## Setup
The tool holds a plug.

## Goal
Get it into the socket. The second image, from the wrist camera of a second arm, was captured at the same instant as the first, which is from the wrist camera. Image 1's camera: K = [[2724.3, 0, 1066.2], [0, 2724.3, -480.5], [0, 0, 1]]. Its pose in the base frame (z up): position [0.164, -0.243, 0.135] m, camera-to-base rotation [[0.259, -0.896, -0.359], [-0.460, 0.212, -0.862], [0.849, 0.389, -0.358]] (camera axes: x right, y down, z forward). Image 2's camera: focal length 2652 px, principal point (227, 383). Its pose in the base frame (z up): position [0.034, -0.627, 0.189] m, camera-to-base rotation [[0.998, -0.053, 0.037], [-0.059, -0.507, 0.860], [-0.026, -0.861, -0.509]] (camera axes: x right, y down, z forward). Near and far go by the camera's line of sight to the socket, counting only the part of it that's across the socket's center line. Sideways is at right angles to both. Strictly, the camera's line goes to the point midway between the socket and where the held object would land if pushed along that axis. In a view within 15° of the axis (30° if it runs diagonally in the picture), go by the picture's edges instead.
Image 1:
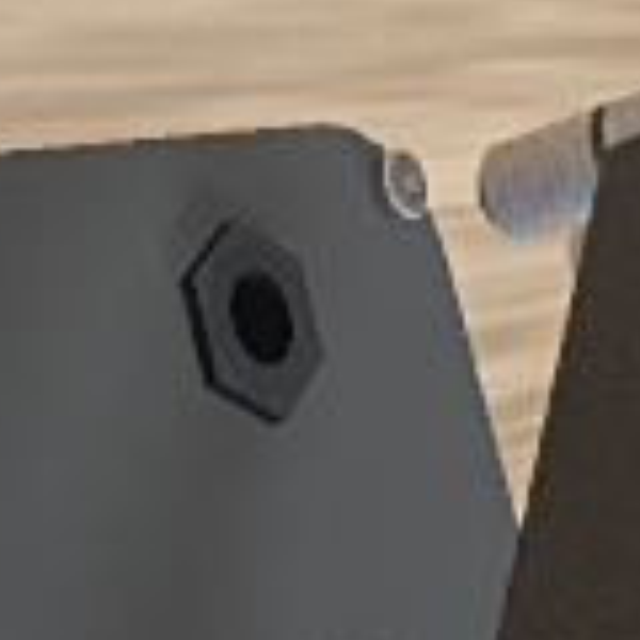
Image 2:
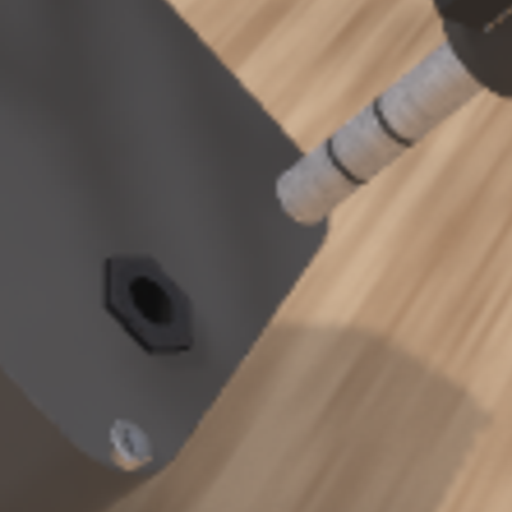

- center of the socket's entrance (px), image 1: (261, 317)
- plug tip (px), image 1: (495, 196)
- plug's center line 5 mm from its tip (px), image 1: (562, 172)
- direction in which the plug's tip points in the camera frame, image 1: [-0.90, 0.37, 0.23]
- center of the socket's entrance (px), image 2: (151, 301)
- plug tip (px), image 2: (293, 204)
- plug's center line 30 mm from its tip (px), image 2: (484, 48)
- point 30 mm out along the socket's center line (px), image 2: (333, 159)
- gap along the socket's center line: 20.8 mm
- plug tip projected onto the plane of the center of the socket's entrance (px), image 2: (169, 300)
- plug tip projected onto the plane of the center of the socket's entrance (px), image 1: (231, 299)

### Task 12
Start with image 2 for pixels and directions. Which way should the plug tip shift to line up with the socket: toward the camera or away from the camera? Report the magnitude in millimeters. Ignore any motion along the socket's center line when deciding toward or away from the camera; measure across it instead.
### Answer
toward, 2.9 mm
